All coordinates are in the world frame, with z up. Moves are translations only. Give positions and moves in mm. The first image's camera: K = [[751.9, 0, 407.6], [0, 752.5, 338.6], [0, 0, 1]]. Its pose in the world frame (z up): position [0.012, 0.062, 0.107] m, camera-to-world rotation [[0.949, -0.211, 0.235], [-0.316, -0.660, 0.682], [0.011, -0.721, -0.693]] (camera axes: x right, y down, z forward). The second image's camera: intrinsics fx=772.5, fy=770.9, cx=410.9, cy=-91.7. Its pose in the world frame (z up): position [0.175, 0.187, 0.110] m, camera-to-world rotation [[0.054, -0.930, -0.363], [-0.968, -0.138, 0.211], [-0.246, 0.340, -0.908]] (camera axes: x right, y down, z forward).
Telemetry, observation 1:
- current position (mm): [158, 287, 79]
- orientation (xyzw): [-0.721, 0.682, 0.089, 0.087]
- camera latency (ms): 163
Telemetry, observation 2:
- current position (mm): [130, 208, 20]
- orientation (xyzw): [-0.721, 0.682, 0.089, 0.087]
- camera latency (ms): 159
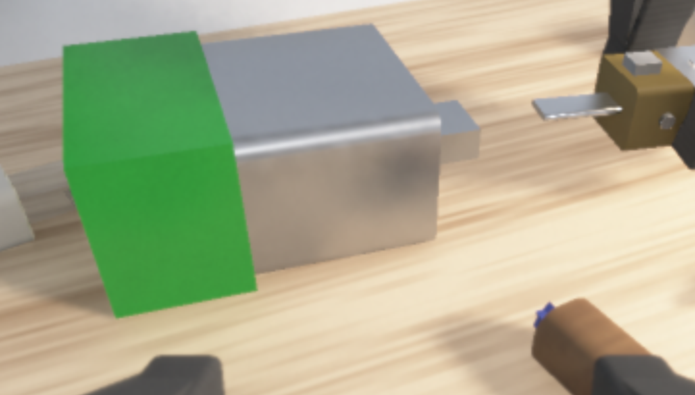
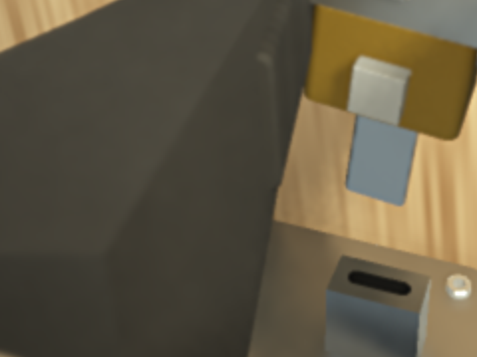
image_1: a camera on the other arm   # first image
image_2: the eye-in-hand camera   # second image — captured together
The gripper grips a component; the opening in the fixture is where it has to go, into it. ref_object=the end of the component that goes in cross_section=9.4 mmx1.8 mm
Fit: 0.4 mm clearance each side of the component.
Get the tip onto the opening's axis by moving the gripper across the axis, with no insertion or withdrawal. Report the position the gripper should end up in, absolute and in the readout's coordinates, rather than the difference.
[130, 207, 19]
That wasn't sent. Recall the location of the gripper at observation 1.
[158, 287, 79]
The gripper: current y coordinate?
208
